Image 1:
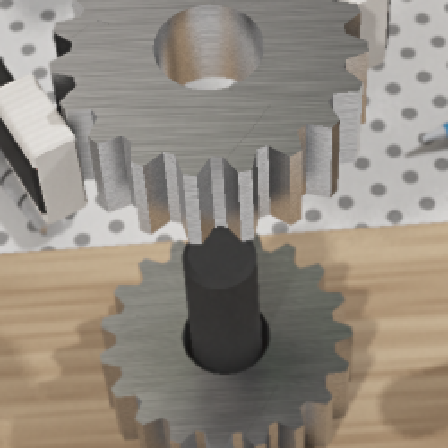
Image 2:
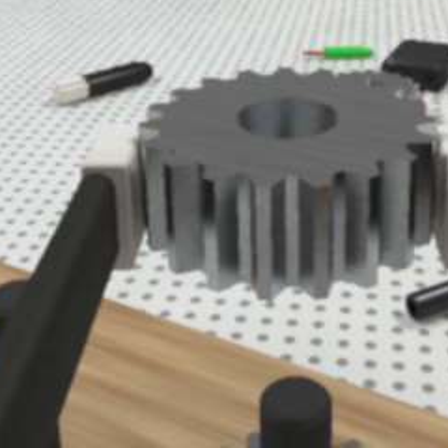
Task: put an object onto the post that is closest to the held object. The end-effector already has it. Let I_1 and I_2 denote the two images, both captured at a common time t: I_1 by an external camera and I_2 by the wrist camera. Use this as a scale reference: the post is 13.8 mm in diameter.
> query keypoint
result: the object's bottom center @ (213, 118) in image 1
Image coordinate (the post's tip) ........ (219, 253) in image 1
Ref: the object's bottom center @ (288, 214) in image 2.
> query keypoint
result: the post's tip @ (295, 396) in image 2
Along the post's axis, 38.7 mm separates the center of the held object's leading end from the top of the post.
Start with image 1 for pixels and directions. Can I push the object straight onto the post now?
Yes. It's lined up and straight, so guide it straight on.
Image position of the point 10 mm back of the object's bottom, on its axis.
(211, 79)
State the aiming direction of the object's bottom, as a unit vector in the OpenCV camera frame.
[0.01, 0.58, 0.82]
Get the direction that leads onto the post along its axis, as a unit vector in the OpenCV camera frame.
[0.02, 0.58, 0.82]
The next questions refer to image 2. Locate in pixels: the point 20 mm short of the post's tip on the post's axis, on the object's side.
(296, 304)
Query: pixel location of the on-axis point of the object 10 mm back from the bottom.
(288, 161)
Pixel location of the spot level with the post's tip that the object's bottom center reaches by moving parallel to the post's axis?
(288, 399)
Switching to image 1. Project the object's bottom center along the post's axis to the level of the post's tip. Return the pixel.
(223, 247)
